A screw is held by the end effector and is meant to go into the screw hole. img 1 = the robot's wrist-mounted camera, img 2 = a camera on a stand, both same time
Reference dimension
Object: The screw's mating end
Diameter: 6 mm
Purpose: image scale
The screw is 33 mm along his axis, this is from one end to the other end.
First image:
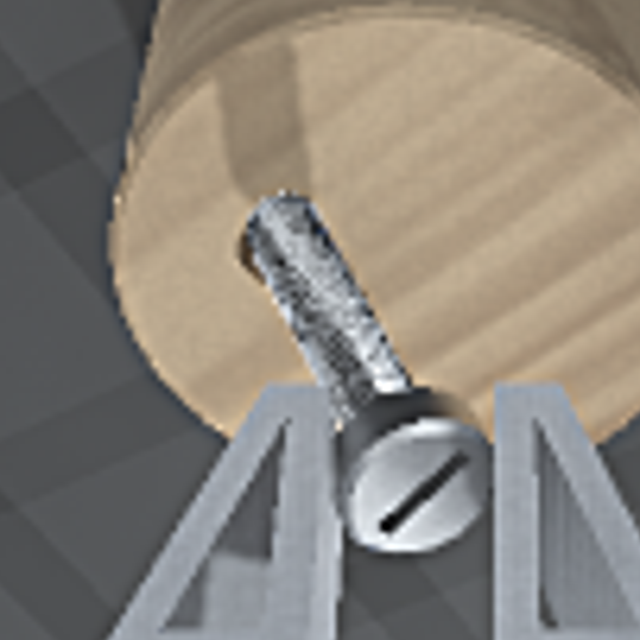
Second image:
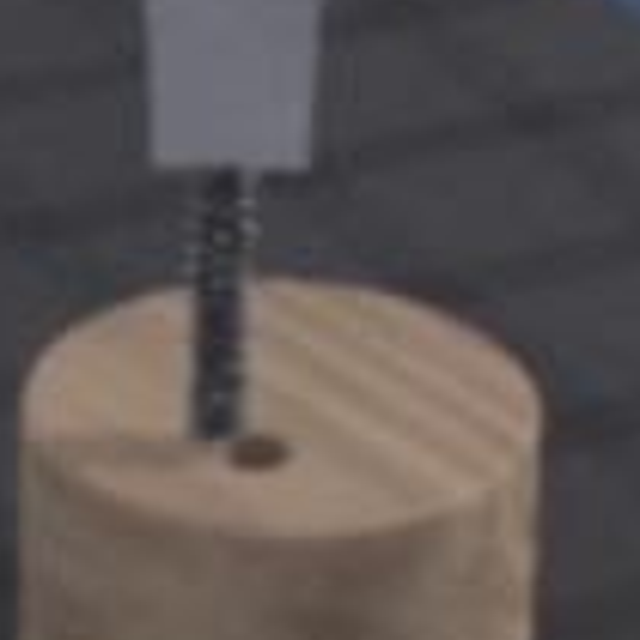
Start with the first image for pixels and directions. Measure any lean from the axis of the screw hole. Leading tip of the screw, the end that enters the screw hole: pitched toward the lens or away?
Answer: Away

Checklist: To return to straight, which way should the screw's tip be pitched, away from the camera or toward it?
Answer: The tip should be pitched 4° toward the camera.

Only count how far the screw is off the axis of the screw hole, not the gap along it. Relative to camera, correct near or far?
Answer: Far

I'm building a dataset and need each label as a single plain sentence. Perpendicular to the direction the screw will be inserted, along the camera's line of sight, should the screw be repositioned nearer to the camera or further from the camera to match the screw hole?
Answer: It should be repositioned further from the camera.

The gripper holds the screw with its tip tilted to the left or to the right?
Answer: The tip is tilted to the left.

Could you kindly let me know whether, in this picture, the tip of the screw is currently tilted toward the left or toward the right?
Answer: The tip is tilted toward the left.

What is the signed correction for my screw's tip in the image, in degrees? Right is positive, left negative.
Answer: 20°
